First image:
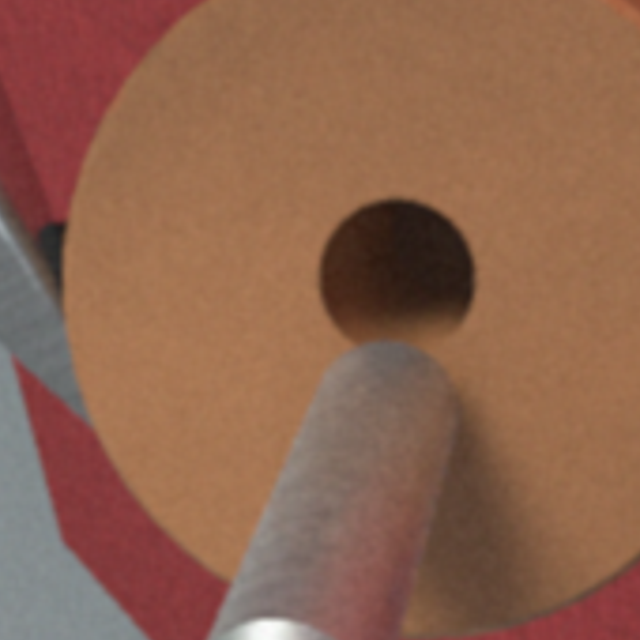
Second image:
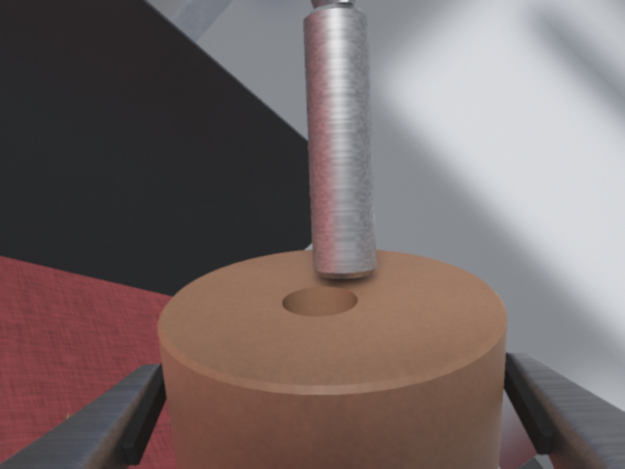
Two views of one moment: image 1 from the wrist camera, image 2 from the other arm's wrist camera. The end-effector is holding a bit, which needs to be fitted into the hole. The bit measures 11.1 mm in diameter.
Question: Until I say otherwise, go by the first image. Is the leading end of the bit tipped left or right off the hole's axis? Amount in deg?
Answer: left, 6°
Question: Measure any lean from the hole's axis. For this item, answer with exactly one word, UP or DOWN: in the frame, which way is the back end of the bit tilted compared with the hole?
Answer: DOWN
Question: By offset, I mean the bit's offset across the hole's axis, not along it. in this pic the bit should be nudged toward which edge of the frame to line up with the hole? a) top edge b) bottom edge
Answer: a
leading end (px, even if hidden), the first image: (389, 402)
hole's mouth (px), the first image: (396, 278)
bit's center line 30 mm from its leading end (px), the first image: (323, 589)
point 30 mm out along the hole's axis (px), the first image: (285, 368)
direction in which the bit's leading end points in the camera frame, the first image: [0.31, -0.51, 0.80]
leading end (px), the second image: (345, 274)
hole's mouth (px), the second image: (319, 300)
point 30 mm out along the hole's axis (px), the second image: (311, 109)
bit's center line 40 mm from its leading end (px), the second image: (336, 42)
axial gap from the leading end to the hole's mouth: 1.3 mm
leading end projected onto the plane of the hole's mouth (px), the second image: (345, 281)
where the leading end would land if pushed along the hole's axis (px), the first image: (393, 398)
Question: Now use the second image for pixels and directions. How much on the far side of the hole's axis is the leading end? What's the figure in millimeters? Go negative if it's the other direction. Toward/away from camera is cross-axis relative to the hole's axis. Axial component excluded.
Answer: 8.3
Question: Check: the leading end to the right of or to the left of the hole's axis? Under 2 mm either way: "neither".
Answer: right
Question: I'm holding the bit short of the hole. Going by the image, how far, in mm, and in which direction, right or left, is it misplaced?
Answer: 4.4 mm, right
